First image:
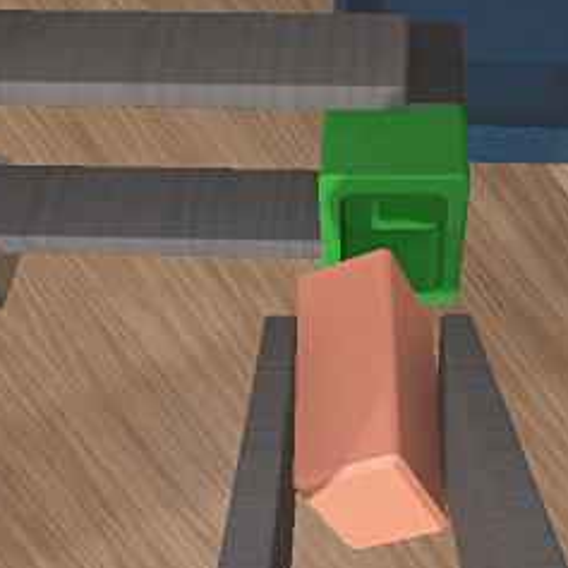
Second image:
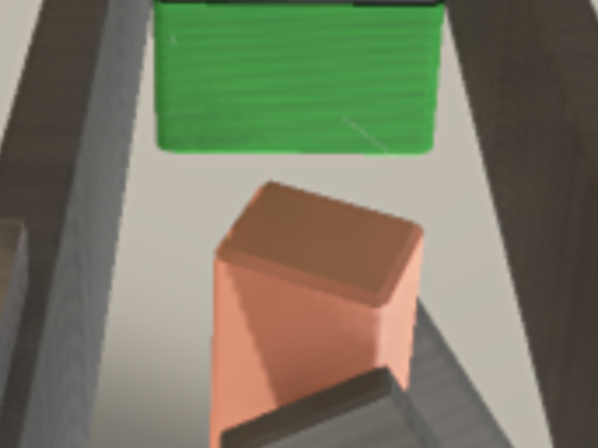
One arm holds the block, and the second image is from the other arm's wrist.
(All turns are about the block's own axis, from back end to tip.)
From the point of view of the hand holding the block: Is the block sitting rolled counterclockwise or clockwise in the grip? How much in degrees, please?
counterclockwise, 25°
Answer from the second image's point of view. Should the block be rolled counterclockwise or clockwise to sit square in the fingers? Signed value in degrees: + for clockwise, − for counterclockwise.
-25
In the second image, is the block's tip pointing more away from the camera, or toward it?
toward
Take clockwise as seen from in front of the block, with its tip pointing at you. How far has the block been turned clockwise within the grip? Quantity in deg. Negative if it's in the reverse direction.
25
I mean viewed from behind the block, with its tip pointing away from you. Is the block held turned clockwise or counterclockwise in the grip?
counterclockwise
